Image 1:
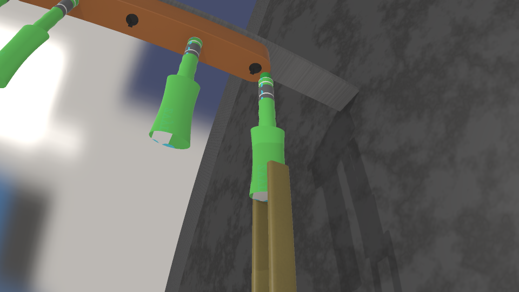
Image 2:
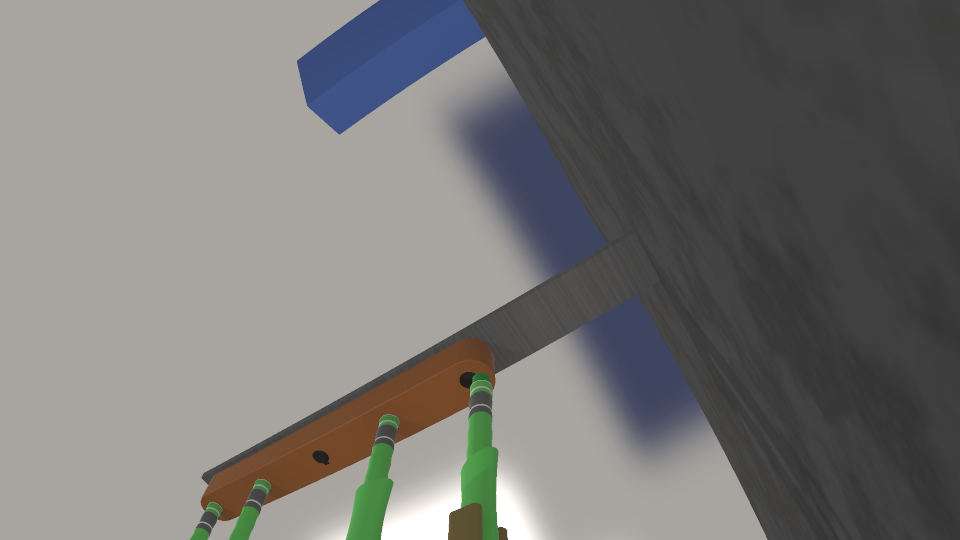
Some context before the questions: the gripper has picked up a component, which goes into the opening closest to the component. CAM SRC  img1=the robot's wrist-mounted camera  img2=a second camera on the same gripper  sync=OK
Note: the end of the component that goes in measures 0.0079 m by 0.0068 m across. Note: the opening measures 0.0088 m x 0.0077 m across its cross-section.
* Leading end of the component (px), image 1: (265, 76)
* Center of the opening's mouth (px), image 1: (255, 68)
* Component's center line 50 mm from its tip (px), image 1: (267, 136)
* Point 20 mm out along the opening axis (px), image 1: (256, 87)
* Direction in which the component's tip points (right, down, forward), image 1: [0.00, -0.75, 0.66]
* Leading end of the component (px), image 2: (481, 379)
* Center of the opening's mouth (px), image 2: (469, 380)
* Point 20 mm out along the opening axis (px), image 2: (468, 409)
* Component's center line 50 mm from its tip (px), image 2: (479, 470)
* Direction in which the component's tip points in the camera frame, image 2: [0.02, -0.39, 0.92]
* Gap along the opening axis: 6.1 mm
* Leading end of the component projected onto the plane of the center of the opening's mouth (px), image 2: (481, 371)
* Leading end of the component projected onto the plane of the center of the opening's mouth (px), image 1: (265, 71)
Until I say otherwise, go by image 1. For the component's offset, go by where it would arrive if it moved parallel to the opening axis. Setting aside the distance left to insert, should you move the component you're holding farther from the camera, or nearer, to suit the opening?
Nearer
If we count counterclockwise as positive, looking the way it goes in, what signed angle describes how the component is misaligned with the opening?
21.4°
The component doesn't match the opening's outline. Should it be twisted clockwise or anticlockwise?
clockwise
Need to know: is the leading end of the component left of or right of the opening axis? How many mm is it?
Right, 5.8 mm
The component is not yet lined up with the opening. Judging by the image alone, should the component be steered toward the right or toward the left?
Toward the left
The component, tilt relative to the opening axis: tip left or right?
Right
